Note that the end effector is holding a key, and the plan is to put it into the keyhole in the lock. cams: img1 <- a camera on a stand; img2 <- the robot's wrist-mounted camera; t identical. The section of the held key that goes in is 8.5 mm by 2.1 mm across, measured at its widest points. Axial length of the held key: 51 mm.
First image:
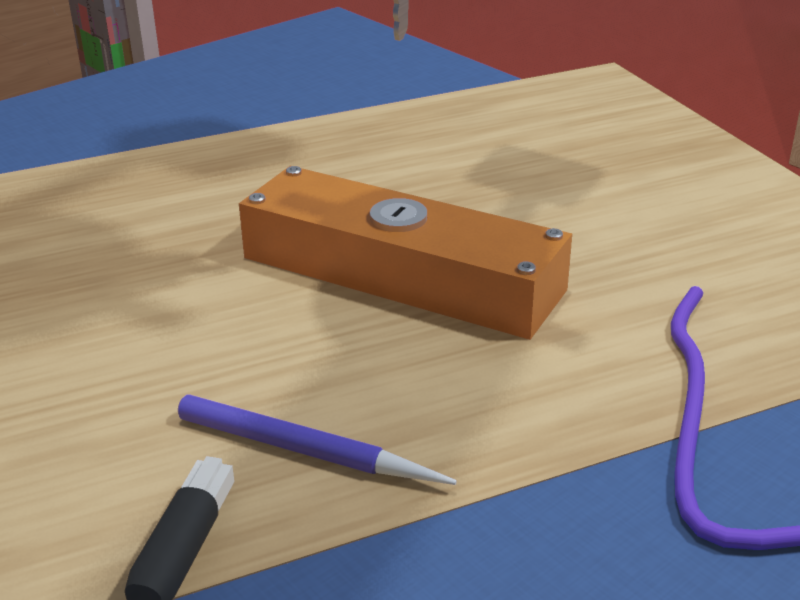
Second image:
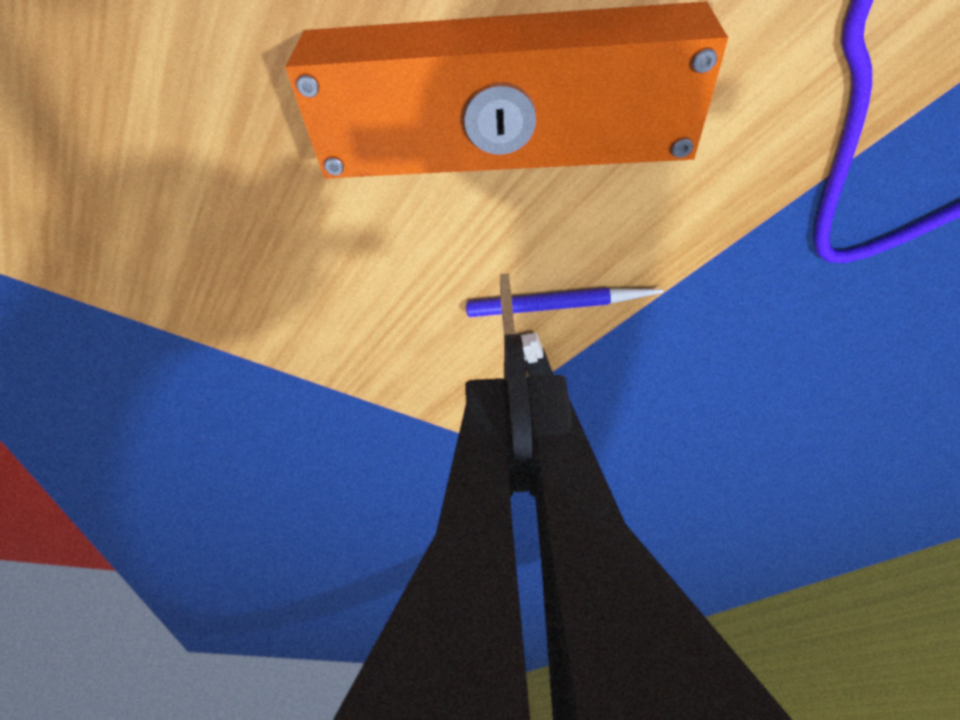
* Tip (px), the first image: (399, 39)
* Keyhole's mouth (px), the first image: (398, 211)
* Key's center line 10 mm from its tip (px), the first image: (399, 12)
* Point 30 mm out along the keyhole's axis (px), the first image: (397, 142)
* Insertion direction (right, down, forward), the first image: [0.01, 0.83, 0.55]
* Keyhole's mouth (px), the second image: (500, 122)
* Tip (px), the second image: (503, 277)
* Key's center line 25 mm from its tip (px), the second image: (511, 362)
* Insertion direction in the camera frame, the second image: [0.02, -0.80, 0.60]
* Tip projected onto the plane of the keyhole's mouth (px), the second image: (502, 120)
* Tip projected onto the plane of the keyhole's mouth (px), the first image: (401, 211)
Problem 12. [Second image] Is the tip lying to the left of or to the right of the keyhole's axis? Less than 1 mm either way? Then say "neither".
neither
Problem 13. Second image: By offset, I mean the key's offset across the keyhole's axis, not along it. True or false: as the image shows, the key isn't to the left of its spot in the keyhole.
True
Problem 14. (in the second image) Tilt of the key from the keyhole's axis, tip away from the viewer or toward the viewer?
Toward
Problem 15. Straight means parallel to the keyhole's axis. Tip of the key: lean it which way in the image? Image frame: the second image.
Right
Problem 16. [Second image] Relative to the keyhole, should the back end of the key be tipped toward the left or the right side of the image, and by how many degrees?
Toward the left side, 3 degrees
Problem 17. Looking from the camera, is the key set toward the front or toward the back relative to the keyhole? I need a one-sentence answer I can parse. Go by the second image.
It is set toward the front.
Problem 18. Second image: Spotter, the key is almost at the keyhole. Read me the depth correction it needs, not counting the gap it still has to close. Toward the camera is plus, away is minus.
-0.7 mm
